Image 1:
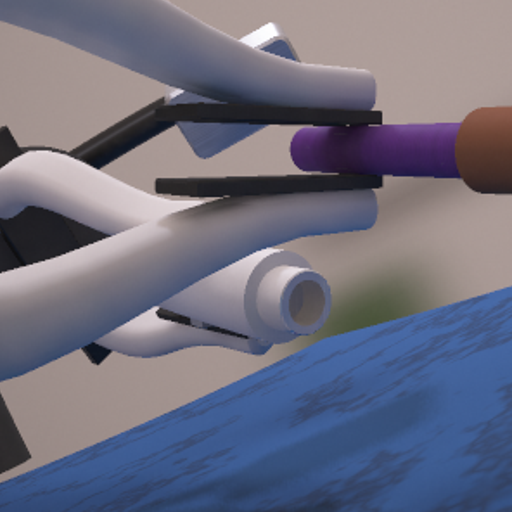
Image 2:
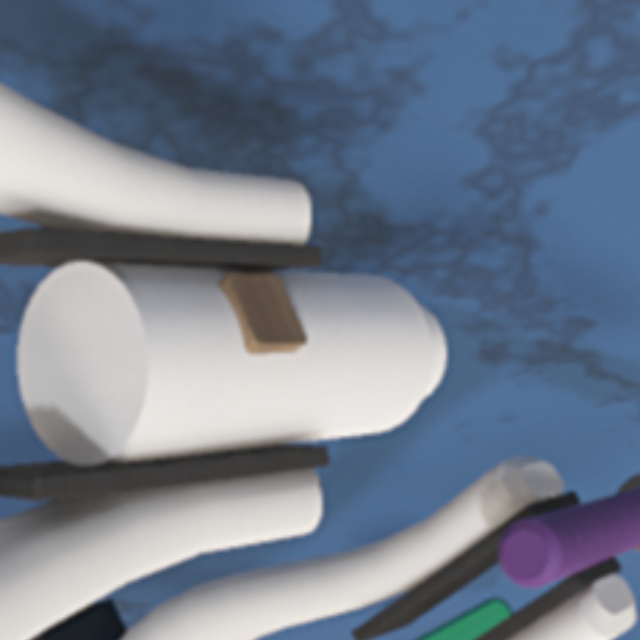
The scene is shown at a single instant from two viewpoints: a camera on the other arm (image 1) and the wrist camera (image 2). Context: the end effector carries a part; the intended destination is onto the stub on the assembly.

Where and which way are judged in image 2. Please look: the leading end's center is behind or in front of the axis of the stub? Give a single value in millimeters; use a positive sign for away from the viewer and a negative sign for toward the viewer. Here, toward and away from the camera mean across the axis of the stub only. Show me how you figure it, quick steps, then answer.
Leading end at (403, 352), stub at (525, 555)
Gap along the axis ≈ 0.6 mm
Pushed straight on, it lands at (405, 352)
Its miss has a component of 90.7 px away from the viewer
Scale that way ≈ 6.78 px/mm
Offset = 90.7 / 6.78 = 13.4 mm
Answer: 13.4

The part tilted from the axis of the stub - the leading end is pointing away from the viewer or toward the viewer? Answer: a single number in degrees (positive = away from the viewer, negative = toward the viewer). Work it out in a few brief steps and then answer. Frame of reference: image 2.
Leading end at (403, 352)
50 mm back along its center line: (121, 362)
If it were straight, that would be at (146, 347)
The difference has a component of 27.3 px away from the viewer
At about 7.24 px/mm, that's 27.3 / 7.24 = 3.8 mm
Its tail end leans asin(3.8 / 50) = 4° that way, so its leading end points toward the viewer
Answer: -4

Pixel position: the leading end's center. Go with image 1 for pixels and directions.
(307, 303)

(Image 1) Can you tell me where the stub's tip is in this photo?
(305, 149)

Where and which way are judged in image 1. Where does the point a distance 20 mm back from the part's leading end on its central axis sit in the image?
(250, 290)

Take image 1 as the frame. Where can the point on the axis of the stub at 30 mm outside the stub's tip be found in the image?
(231, 148)

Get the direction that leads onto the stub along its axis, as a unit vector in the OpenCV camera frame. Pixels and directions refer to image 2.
[0.54, 0.08, 0.84]

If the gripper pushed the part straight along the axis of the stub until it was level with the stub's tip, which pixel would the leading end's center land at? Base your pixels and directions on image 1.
(308, 303)

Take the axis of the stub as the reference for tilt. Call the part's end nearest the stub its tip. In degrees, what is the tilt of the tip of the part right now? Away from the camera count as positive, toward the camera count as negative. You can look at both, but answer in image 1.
+4°

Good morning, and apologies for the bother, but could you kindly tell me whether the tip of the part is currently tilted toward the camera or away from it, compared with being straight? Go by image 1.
Away
